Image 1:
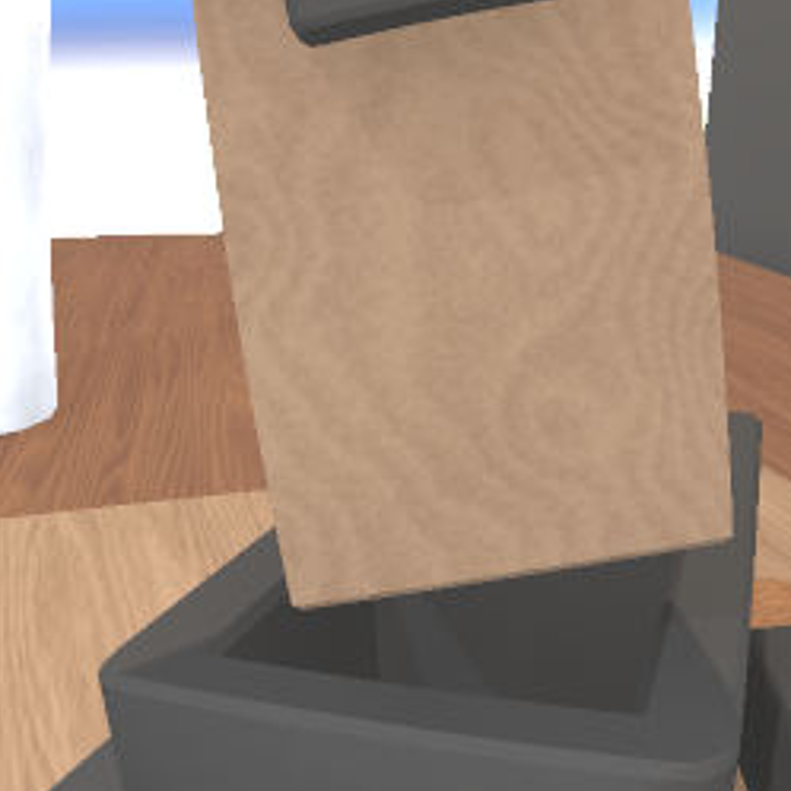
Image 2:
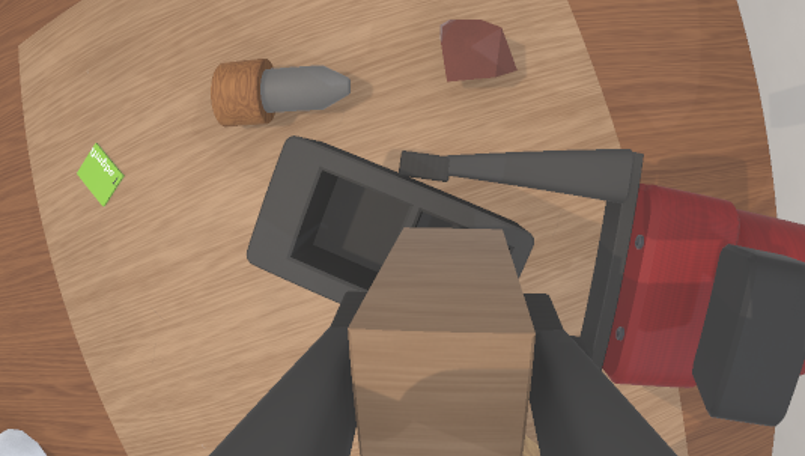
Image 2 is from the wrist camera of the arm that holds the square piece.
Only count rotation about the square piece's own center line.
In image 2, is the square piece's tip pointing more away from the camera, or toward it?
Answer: away

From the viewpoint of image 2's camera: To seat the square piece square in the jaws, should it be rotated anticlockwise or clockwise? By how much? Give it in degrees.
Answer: 0°

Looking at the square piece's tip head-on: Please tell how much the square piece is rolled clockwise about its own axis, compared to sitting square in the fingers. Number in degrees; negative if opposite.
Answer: 0
